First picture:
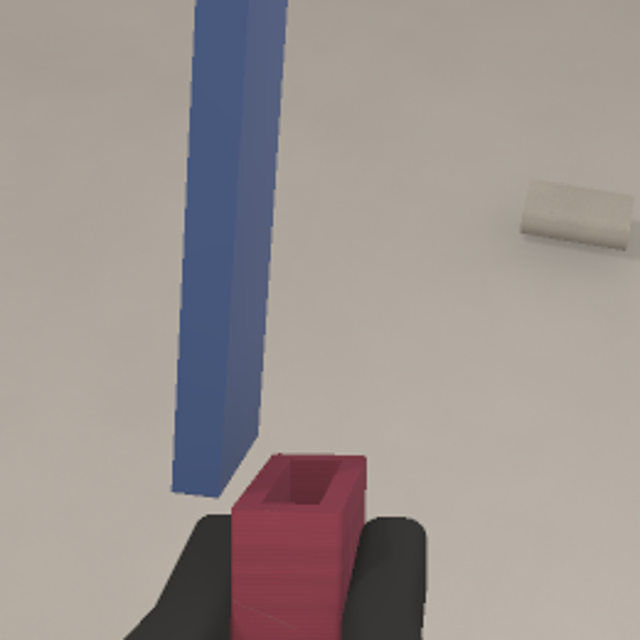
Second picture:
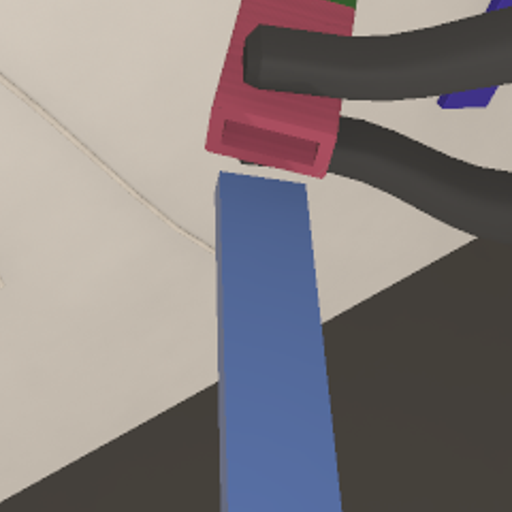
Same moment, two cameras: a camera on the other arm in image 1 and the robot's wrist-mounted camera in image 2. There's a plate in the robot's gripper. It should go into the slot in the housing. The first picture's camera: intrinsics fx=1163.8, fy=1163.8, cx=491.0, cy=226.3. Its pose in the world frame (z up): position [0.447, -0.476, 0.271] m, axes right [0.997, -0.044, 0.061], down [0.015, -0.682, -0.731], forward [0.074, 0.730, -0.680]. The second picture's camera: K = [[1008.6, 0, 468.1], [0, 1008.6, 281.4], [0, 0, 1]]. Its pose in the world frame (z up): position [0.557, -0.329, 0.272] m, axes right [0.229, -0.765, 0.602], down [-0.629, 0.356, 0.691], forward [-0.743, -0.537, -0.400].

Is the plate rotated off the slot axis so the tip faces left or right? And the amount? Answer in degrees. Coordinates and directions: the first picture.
left, 3 deg
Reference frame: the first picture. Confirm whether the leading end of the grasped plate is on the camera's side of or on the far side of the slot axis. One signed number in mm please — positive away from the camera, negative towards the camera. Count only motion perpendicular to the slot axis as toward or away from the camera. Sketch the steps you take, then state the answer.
The first picture: tip at (217, 463), slot at (304, 480)
The second picture: tip at (260, 186), slot at (270, 143)
Let g be the gap along the axis, d the offset away from the first picture's camera, and s the offset to the right in the first picture
s ≈ -9.0 mm
In the first picture it looks 2.0 mm out along the axis: 0.96 g + 0.28 d + 0.01 s = 2.0
In the second picture it looks -0.1 mm across the axis (right is positive): -0.98 d - 0.19 s = -0.1
Solving: g = 1.6 mm, d = 1.8 mm
Answer: 1.8
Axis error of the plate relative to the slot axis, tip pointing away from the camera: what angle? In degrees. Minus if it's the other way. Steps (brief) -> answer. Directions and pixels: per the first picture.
If it were straight, the plate would be seen about 75° from end-on
It's seen about 64° from end-on
Its back end leans 75 - 64 = 11° towards the camera, so its tip points away from the camera
Answer: 11
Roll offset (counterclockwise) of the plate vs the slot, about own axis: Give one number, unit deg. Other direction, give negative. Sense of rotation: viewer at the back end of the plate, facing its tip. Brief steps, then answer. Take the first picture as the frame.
Across its tip, its midline runs from (194, 460) to (239, 466)
Matched to the slot, that would run from (194, 461) to (240, 466)
So it's rolled about 2° clockwise
Answer: -2
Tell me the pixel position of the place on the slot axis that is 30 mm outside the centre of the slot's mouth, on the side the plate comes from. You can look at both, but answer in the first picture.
(307, 195)
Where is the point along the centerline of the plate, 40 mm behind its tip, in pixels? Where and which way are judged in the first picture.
(239, 85)
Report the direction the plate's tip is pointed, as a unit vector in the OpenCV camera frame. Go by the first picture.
[-0.11, 0.96, 0.24]
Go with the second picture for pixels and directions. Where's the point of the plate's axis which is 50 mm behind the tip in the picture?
(275, 418)
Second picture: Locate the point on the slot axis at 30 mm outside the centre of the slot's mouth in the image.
(241, 276)
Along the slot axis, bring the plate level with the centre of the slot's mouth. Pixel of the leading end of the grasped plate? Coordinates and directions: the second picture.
(261, 180)
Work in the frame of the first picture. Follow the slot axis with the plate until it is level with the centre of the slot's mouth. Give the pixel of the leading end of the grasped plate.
(217, 478)
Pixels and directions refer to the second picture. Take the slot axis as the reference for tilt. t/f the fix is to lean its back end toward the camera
false
